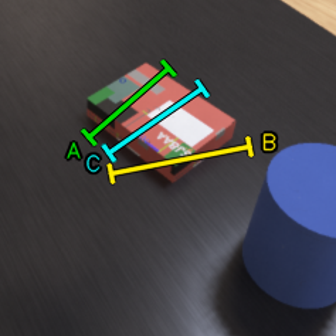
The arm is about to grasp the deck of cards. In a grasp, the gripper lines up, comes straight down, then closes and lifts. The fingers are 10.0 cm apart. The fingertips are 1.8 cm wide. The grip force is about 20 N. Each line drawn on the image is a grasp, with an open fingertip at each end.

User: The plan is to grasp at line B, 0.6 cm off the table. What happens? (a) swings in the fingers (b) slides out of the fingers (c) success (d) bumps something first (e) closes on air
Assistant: b
